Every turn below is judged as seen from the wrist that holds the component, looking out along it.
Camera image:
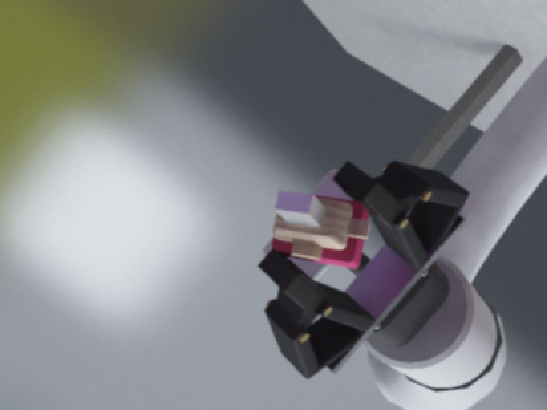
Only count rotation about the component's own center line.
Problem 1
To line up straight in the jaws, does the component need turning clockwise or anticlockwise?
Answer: Anticlockwise
